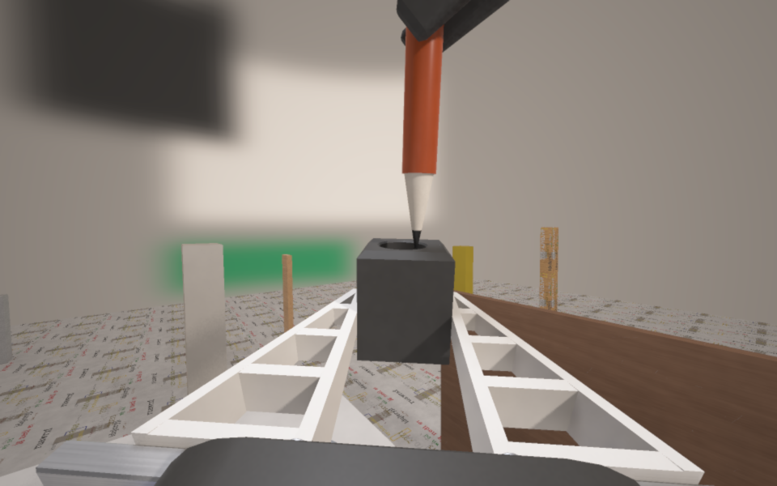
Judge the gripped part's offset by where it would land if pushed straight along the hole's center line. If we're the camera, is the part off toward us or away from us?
toward us
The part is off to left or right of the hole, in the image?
Right
